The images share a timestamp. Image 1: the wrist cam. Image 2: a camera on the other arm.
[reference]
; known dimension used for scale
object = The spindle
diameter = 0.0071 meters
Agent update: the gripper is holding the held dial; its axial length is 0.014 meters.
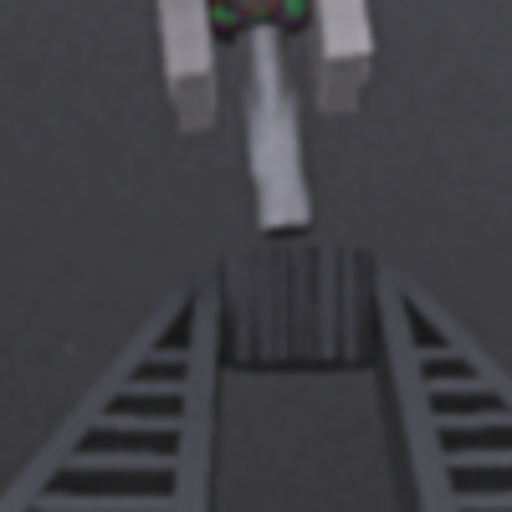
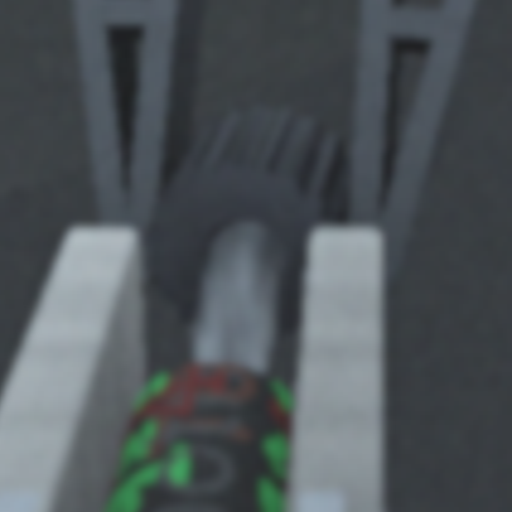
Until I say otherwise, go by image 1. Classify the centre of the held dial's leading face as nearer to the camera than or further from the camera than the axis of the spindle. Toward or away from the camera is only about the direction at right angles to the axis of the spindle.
further
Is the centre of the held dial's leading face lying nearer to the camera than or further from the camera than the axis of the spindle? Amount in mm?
2 mm further
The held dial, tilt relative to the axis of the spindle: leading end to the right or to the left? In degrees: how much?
7 degrees right
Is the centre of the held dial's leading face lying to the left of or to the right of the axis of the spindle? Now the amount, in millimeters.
1 mm right
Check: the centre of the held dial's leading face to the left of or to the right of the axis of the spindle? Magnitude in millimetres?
1 mm right
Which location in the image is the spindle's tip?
[288, 234]
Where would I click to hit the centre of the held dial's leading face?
[297, 258]
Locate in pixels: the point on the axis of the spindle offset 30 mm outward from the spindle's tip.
[321, 474]
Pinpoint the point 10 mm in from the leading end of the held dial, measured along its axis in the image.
[297, 337]
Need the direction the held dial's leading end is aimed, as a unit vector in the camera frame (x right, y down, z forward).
[0.00, -0.95, 0.31]
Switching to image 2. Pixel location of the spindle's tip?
[247, 251]
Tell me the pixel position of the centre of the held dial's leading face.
[243, 256]
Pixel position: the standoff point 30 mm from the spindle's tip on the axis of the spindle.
[270, 115]
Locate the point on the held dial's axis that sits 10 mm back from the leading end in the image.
[263, 206]
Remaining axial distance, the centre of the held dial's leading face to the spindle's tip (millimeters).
3 mm
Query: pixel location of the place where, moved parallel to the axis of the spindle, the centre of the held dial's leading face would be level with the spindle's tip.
[240, 271]
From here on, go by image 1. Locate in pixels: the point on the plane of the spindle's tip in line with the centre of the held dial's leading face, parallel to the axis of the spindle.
[294, 236]
